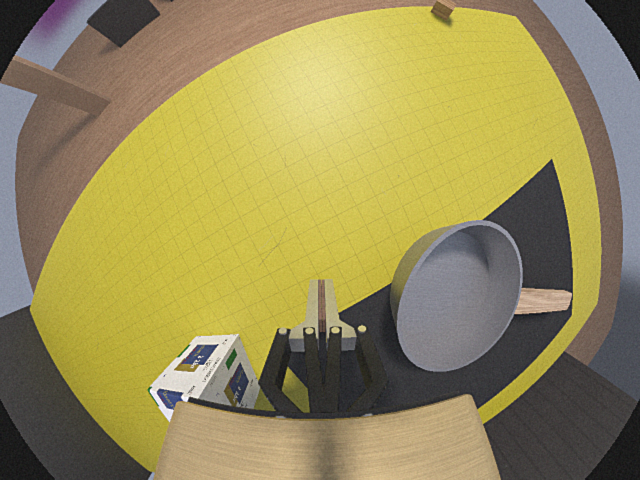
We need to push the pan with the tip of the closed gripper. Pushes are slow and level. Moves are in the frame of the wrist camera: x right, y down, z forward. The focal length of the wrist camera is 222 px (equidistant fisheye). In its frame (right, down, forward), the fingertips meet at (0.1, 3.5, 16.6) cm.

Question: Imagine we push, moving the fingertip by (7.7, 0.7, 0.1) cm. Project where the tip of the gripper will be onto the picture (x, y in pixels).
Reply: (415, 291)

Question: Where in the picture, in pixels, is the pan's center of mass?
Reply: (466, 294)

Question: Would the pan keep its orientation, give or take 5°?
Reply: Yes

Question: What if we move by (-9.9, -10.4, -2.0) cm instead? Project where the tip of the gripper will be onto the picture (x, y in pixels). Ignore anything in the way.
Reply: (195, 152)

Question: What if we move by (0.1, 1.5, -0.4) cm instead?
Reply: (322, 306)
